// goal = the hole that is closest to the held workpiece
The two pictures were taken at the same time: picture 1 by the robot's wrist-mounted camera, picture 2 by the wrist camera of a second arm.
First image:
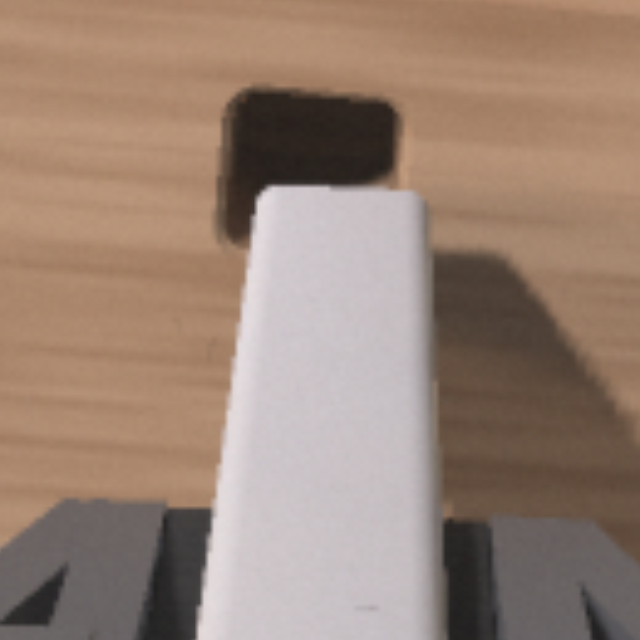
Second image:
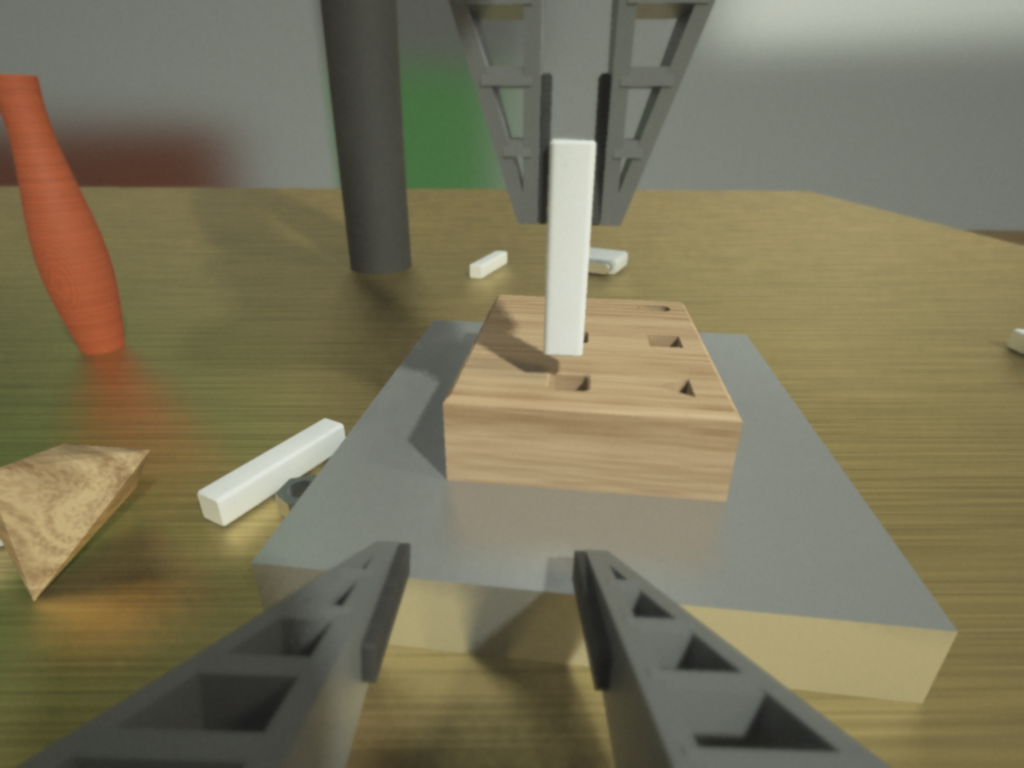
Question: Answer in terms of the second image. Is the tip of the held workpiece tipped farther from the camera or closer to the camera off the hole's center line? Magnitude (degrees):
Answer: 0 degrees
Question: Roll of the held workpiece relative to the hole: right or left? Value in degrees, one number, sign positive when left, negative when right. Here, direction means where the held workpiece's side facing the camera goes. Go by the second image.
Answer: -2
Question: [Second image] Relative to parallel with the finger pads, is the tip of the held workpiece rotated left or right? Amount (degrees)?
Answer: 0 degrees
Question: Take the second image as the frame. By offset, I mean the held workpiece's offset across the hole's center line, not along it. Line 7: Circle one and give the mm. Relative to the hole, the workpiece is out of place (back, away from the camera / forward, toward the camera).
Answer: Back, away from the camera, 1.8 mm
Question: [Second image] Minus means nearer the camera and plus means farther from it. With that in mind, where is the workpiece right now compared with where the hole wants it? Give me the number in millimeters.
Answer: +1.8 mm
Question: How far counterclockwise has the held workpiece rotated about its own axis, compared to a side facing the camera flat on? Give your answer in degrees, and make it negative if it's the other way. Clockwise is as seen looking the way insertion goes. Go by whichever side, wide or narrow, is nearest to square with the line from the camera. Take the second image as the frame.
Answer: +1
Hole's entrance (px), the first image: [313, 179]
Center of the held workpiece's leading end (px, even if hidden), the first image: [340, 264]
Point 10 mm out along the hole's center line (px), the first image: [307, 247]
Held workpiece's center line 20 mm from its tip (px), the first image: [332, 434]
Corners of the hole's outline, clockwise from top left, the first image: [234, 92], [405, 106], [390, 265], [221, 252]
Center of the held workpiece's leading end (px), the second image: [562, 349]
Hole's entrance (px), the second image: [568, 380]
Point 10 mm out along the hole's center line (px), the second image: [570, 343]
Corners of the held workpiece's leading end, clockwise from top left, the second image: [546, 342], [579, 343], [580, 356], [544, 355]
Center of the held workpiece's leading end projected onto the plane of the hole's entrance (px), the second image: [561, 377]
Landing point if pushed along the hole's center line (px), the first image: [343, 211]
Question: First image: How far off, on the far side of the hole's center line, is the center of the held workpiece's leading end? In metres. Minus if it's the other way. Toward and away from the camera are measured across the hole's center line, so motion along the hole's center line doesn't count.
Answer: +0.0019
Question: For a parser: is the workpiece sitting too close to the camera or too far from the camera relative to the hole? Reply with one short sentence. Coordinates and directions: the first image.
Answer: It is too far from the camera.
